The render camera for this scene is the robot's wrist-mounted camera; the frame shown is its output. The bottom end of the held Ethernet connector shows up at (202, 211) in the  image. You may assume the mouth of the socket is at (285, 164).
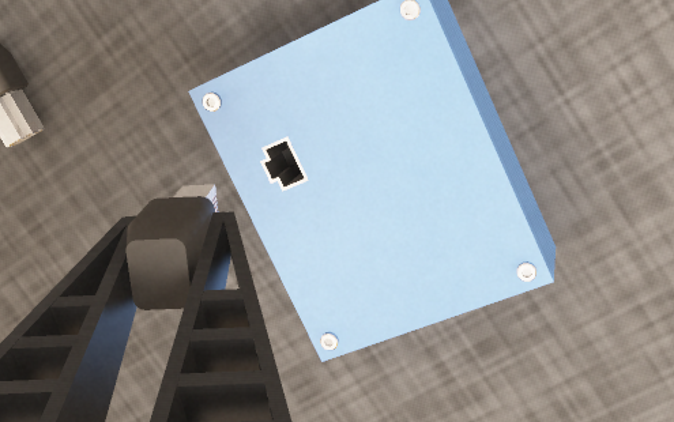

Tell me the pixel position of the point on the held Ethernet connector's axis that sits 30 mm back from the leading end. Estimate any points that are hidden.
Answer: (163, 268)
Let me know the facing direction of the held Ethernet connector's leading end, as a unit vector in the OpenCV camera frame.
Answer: [0.01, -0.27, 0.96]
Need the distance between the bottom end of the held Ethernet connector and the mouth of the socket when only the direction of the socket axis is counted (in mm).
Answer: 67.3 mm
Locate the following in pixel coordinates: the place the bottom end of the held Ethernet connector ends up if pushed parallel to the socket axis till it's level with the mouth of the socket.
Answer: (302, 139)
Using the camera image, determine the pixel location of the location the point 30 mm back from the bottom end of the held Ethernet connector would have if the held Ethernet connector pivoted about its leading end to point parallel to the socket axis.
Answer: (129, 264)
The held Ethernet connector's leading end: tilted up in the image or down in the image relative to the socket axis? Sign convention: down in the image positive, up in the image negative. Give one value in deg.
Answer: -1
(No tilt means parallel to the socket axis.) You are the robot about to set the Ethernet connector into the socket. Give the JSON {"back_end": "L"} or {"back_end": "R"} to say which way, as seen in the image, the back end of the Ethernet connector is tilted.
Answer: {"back_end": "R"}
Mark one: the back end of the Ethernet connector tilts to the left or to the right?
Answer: right
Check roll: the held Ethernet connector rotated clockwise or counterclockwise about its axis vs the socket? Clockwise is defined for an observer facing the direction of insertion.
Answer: clockwise
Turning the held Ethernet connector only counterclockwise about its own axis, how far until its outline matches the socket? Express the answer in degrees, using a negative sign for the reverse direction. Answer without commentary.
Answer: +22
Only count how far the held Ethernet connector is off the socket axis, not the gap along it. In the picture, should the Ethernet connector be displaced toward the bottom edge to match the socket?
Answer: Yes
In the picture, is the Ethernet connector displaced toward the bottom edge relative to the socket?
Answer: No
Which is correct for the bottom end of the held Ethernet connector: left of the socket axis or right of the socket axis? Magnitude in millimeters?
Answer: right, 5.2 mm
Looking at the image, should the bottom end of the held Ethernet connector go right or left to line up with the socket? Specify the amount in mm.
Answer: left, 5.2 mm
